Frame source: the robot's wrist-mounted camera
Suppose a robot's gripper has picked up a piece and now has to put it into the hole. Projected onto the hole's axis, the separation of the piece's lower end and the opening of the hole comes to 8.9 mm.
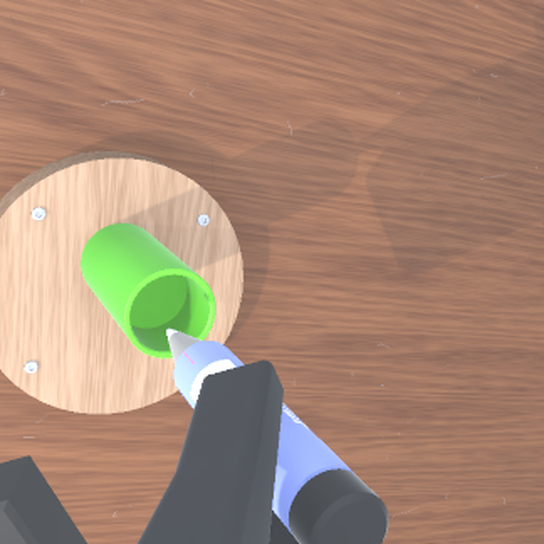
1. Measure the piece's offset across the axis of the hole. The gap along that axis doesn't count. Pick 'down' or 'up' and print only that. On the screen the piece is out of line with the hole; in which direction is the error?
down
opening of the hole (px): [171, 314]
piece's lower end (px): [169, 331]
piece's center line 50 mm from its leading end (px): [237, 406]
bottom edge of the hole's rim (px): [174, 352]
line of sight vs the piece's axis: 26.8°
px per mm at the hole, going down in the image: 3.3
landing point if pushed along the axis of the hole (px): [159, 320]
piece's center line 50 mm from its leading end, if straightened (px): [237, 406]
